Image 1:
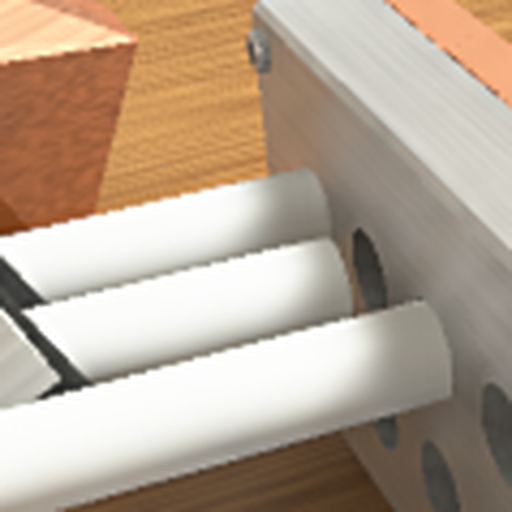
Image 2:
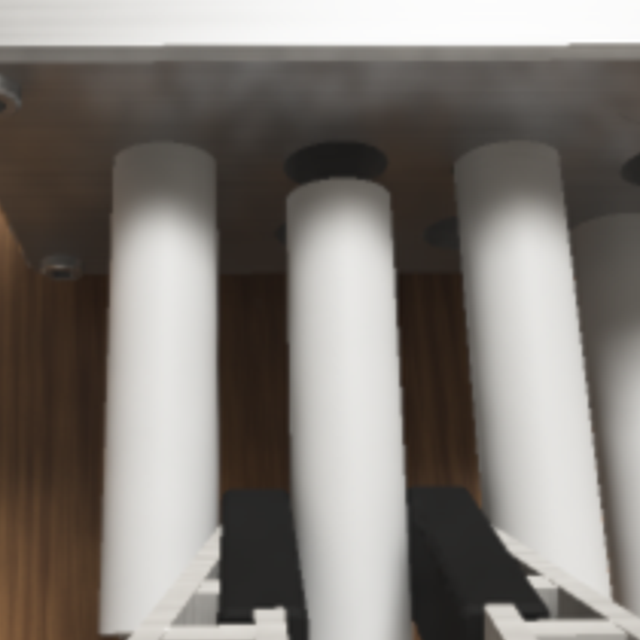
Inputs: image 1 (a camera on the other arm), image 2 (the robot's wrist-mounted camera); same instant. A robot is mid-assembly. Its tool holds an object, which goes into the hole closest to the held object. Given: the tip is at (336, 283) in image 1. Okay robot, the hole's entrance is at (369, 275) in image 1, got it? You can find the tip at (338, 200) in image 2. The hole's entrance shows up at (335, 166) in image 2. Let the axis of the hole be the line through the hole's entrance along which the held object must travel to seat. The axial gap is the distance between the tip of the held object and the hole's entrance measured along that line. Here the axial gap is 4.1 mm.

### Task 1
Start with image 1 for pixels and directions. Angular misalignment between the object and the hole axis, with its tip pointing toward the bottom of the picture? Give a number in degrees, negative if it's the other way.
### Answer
0
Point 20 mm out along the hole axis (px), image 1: (204, 317)
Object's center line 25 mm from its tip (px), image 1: (124, 337)
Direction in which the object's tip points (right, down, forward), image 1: [0.92, -0.22, 0.33]
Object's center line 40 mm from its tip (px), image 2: (351, 590)
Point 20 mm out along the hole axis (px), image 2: (343, 344)
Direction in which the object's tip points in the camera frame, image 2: [0.00, -0.95, 0.32]
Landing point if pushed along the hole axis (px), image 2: (336, 165)
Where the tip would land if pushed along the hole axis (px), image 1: (369, 275)
